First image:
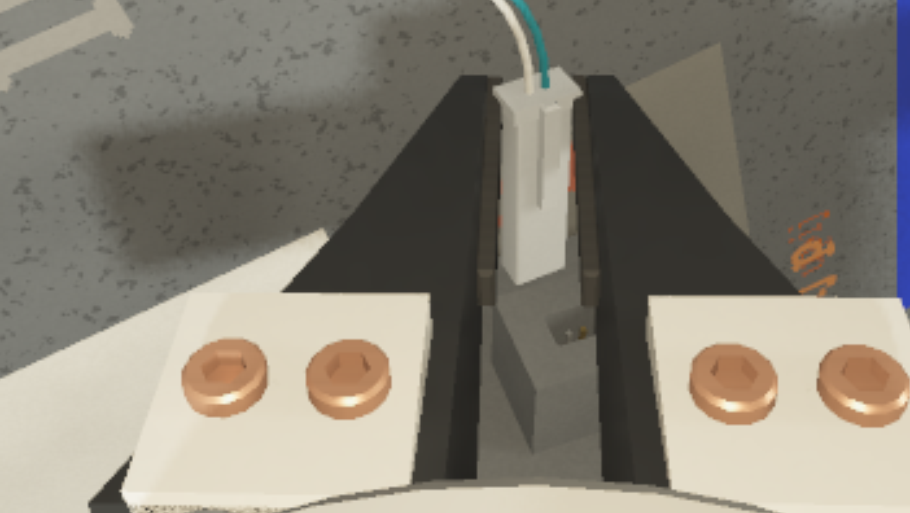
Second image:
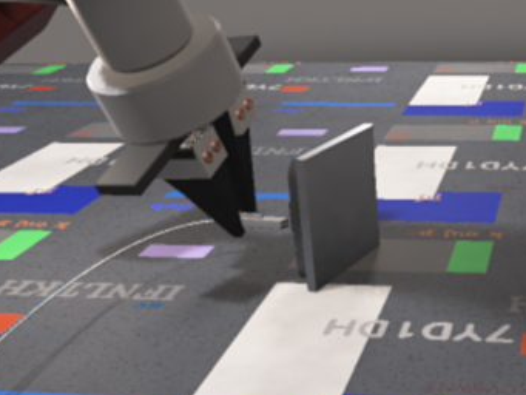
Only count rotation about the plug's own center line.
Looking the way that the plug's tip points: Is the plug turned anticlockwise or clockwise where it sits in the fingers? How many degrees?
anticlockwise, 29°

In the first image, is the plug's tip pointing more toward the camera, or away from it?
away

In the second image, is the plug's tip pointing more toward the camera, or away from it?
toward

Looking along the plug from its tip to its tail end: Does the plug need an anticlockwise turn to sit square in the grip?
yes
